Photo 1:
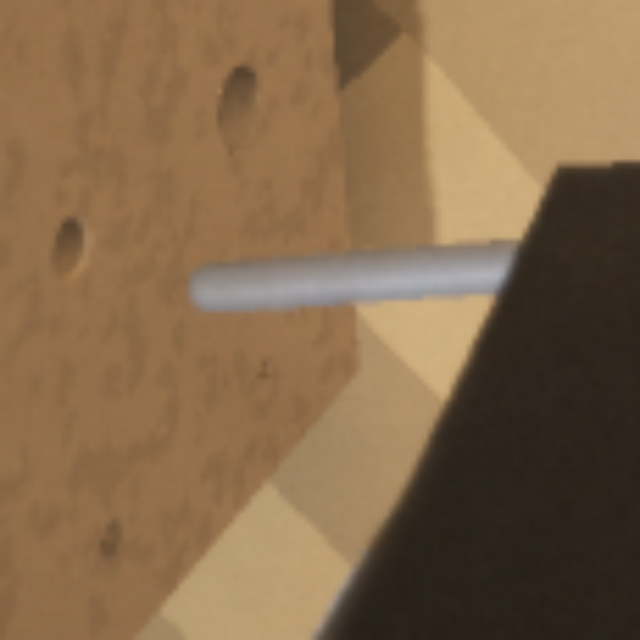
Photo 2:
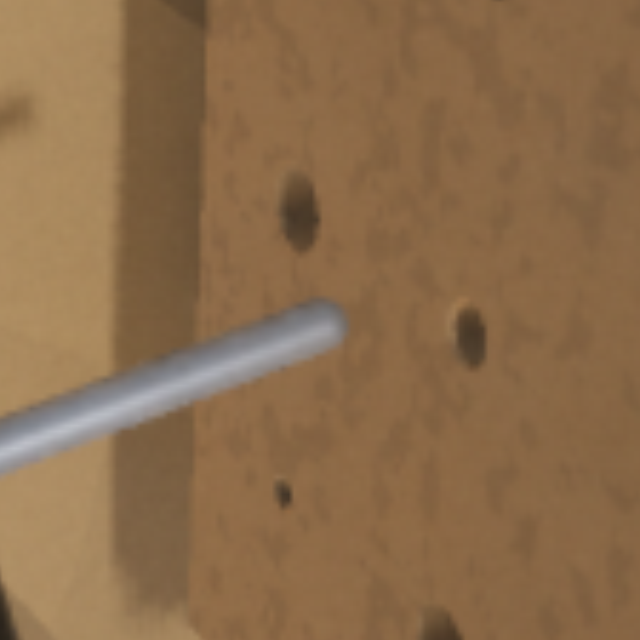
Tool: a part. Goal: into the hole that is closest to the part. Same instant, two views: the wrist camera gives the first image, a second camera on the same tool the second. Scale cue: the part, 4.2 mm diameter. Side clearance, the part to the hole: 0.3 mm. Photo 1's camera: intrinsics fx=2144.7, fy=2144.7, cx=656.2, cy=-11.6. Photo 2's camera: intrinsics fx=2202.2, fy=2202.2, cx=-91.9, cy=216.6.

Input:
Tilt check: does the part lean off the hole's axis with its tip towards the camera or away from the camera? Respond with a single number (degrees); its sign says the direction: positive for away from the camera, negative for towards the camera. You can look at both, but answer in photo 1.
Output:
7
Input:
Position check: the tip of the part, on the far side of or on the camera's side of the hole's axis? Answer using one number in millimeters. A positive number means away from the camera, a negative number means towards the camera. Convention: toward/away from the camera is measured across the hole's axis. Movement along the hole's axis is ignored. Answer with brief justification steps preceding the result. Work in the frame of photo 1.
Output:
Photo 1: tip at [192, 288], hole at [72, 248]
Photo 2: tip at [343, 315], hole at [467, 335]
Let g be the gap along the axis, d the offset away from photo 1's camera, and s the offset downward in photo 1
s ≈ 1.8 mm
In photo 1 it looks 10.1 mm out along the axis: 0.86 g + 0.52 d = 10.1
In photo 2 it looks -3.0 mm across the axis (down is positive): -0.87 d - 0.49 s = -3.0
Solving: g = 10.3 mm, d = 2.4 mm
Final answer: 2.4
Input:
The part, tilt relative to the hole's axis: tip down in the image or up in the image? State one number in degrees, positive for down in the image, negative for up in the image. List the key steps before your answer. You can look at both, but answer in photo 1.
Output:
Tip at [192, 288]
20 mm back along its center line: [407, 273]
If it were straight, that would be at [416, 323]
The difference has a component of 48.0 px up in the image
At about 12.81 px/mm, that's 48.0 / 12.81 = 3.7 mm
Its tail end leans asin(3.7 / 20) = 11° that way, so its tip points down in the image
Final answer: 11
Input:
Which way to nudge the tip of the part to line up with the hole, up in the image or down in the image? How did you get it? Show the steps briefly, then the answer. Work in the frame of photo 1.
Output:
Tip at [192, 288], hole at [72, 248]
Gap along the axis ≈ 10.3 mm
Pushed straight in, it lands at [83, 271]
Its miss has a component of 21.6 px down in the image
Scale that way ≈ 12.22 px/mm
Offset = 21.6 / 12.22 = 1.8 mm
Final answer: Up
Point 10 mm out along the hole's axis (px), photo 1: [179, 264]
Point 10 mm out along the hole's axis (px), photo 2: [352, 353]
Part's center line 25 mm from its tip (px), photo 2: [46, 428]
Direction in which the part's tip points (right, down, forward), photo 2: [0.93, -0.33, 0.19]
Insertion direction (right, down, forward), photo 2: [0.95, -0.13, 0.28]
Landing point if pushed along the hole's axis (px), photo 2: [462, 296]
